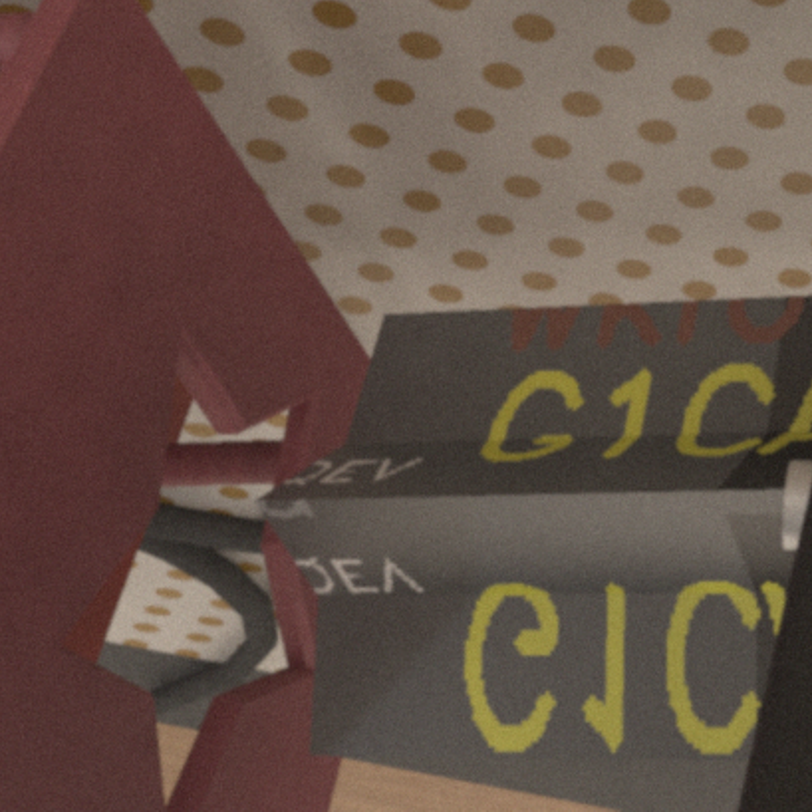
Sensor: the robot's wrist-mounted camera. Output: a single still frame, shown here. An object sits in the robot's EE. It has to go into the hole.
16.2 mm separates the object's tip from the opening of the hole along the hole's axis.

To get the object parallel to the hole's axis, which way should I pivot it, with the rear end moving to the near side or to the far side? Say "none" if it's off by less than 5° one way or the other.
Far side
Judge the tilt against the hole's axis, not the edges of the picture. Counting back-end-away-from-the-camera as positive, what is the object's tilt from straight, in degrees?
-9 degrees
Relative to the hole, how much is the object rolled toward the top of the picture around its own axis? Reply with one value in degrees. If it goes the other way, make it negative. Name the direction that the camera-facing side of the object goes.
+18
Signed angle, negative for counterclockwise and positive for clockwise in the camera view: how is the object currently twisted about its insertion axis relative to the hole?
18°
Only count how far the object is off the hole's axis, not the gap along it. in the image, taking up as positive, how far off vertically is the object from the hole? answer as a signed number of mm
+3.2 mm
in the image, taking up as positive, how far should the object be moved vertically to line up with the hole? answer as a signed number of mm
-3.2 mm
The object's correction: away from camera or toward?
Away from the camera.
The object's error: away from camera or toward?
Toward the camera.
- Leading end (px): (386, 531)
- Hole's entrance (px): (222, 573)
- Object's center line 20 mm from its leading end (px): (598, 527)
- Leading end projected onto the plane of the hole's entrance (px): (204, 536)
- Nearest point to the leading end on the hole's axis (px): (400, 568)
